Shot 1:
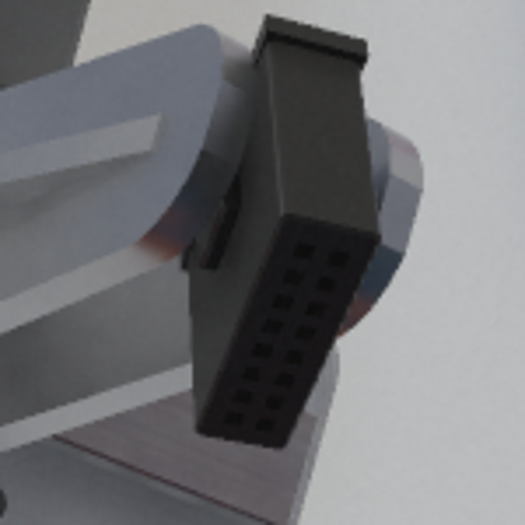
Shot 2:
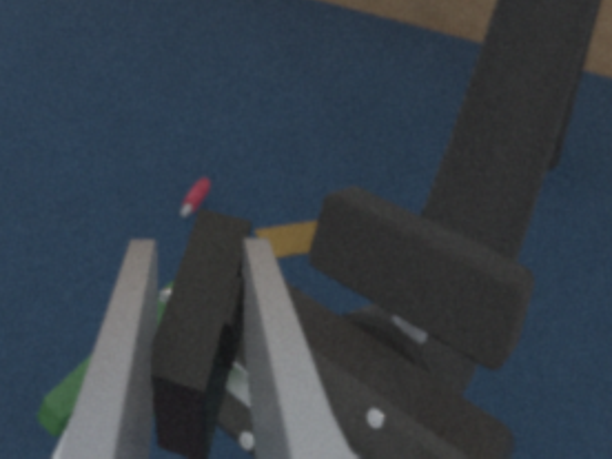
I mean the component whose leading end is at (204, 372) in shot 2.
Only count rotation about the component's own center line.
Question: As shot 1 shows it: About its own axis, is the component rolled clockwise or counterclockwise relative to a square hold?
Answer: counterclockwise
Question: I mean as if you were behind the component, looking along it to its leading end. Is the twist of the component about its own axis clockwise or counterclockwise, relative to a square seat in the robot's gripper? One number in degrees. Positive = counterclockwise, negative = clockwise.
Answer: -18
